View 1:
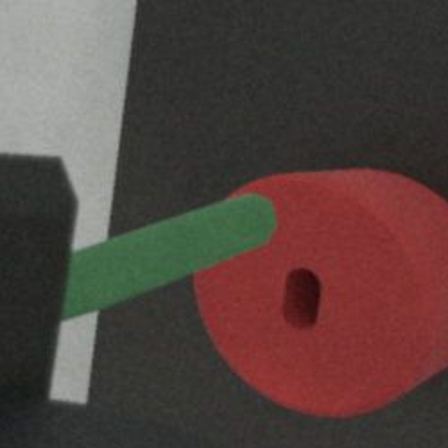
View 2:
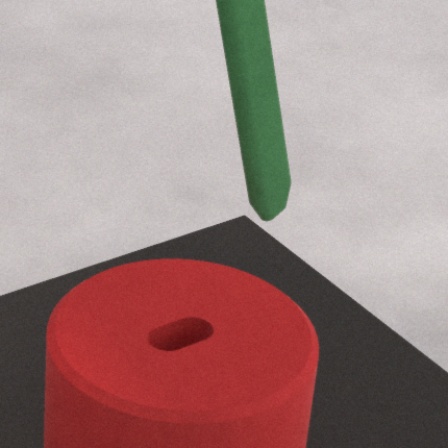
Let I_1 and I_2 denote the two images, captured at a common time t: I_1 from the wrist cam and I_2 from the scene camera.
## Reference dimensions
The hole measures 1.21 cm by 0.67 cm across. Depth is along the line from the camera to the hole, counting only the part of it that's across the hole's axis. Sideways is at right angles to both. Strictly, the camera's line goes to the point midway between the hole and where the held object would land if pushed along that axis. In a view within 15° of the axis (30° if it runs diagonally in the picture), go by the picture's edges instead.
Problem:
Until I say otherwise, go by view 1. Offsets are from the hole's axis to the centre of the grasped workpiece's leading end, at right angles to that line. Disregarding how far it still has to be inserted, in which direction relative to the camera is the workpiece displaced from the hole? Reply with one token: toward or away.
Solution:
toward

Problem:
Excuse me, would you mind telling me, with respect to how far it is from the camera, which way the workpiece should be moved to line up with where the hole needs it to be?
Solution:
Farther from the camera

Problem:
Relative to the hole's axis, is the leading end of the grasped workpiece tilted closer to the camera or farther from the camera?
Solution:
closer

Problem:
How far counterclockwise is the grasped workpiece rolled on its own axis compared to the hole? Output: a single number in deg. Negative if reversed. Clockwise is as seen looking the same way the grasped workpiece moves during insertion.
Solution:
16

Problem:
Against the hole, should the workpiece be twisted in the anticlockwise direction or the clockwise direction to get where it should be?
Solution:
clockwise

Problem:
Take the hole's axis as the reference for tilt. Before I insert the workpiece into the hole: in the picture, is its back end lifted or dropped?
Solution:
Dropped

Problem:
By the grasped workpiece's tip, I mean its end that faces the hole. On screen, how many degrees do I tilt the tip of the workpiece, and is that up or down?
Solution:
6°, down

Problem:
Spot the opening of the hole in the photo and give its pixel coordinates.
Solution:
(301, 299)

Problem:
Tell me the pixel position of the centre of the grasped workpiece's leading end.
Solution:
(268, 214)

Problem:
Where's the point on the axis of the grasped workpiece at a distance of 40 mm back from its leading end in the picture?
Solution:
(109, 271)

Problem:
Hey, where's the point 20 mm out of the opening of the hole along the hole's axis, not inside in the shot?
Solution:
(252, 314)

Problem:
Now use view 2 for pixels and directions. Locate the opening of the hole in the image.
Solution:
(180, 333)

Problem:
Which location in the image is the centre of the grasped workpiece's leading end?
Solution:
(273, 212)

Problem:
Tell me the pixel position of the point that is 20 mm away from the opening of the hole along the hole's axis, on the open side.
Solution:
(188, 232)

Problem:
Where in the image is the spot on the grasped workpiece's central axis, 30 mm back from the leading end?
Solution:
(248, 49)

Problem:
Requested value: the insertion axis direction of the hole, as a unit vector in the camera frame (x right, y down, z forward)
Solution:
[-0.05, 0.82, 0.58]

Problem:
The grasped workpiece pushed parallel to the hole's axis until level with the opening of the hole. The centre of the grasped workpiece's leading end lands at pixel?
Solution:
(263, 302)

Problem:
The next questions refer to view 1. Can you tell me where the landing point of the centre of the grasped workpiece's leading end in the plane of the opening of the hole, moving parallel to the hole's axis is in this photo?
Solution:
(311, 208)

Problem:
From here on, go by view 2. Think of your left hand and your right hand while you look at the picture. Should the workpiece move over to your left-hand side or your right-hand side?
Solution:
It should move over to the left-hand side.

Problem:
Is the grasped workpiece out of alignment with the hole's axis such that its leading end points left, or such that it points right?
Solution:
right

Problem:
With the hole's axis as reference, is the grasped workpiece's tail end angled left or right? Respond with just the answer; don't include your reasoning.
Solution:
left
